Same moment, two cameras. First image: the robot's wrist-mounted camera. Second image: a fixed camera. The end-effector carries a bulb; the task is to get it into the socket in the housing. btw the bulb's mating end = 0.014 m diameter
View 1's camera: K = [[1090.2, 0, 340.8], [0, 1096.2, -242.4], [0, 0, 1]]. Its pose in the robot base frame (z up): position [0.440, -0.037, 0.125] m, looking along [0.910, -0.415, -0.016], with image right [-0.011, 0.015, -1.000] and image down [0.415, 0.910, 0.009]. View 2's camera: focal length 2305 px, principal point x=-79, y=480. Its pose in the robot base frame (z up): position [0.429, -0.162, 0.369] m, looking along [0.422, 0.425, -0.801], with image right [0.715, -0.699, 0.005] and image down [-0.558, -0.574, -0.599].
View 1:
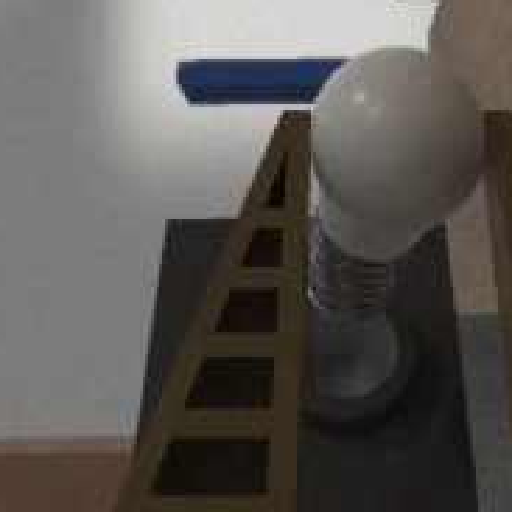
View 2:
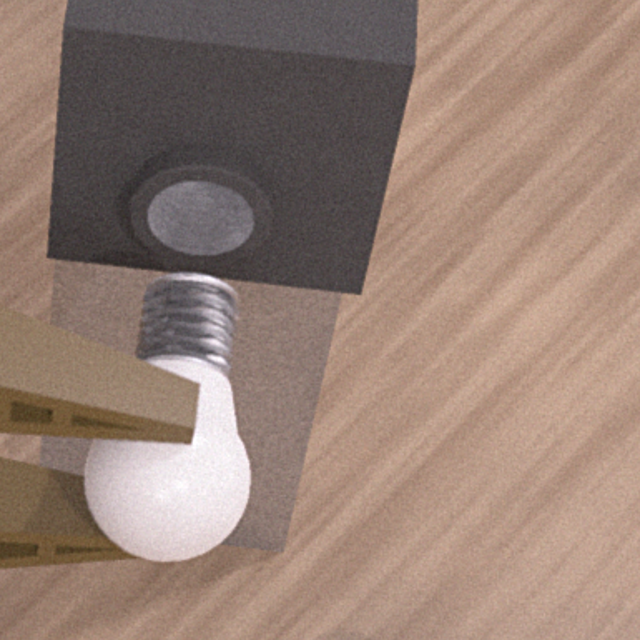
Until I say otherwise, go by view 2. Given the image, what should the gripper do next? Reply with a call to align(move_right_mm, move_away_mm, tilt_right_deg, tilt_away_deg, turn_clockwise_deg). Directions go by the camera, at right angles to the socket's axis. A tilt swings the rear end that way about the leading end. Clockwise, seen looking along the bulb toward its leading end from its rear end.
align(-0.1, 0.1, 1, -13, 0)
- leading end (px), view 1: x=345, y=278
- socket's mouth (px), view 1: x=345, y=345
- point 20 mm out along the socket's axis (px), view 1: x=345, y=254
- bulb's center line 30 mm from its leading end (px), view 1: x=399, y=130
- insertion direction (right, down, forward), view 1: [0.00, 0.88, 0.48]
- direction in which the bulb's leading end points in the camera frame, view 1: [-0.23, 0.85, 0.48]
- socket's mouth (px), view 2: x=200, y=219
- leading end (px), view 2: x=192, y=295
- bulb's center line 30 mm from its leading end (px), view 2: x=165, y=487
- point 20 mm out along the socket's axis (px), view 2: x=189, y=322
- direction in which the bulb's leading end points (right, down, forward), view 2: [0.17, -0.90, 0.39]
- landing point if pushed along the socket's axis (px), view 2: x=201, y=218
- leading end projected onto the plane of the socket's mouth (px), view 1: x=345, y=344
